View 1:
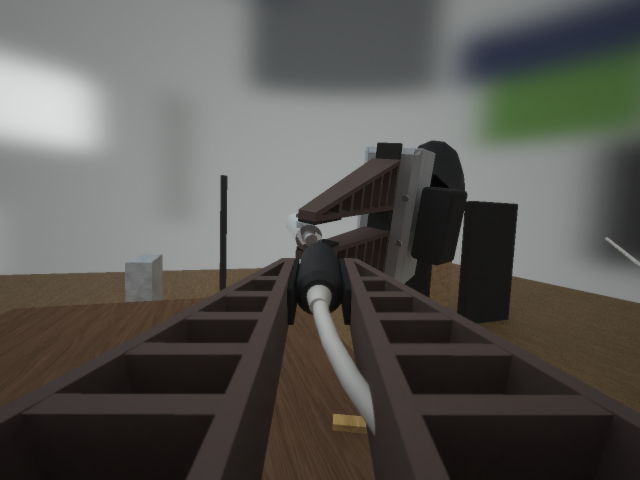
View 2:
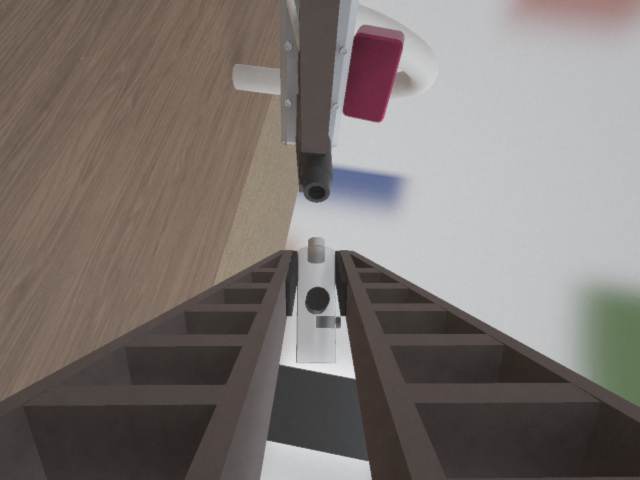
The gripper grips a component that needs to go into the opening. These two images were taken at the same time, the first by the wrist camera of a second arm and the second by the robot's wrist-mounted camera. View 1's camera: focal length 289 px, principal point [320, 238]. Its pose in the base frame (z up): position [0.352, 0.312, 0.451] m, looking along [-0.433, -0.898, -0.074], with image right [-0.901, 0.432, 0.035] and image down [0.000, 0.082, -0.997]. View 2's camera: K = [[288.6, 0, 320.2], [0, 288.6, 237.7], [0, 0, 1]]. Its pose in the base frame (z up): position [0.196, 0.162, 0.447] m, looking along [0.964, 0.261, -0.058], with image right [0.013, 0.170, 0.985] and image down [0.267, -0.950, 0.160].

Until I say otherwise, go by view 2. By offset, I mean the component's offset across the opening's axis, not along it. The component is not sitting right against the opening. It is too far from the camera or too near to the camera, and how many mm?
Too far from the camera, by 4 mm.

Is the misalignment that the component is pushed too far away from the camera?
Yes

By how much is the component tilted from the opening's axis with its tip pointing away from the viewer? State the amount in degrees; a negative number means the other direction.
-15

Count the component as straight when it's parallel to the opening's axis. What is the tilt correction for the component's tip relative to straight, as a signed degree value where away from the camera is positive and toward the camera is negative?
+15°

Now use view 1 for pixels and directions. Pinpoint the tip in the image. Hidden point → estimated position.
[311, 240]

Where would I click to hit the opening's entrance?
[319, 254]

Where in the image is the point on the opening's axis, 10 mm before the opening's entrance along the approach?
[319, 247]

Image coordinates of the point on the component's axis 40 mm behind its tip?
[296, 223]

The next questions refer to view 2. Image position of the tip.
[316, 240]

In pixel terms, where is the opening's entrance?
[316, 192]

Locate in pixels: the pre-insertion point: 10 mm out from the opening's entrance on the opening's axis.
[316, 210]

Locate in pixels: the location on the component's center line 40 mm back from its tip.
[316, 360]

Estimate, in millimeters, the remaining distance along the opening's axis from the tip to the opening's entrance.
21 mm

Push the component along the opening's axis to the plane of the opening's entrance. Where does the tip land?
[316, 200]

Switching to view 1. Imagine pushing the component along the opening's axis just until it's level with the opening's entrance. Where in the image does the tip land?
[309, 254]

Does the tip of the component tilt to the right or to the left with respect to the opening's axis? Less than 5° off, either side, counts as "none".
right
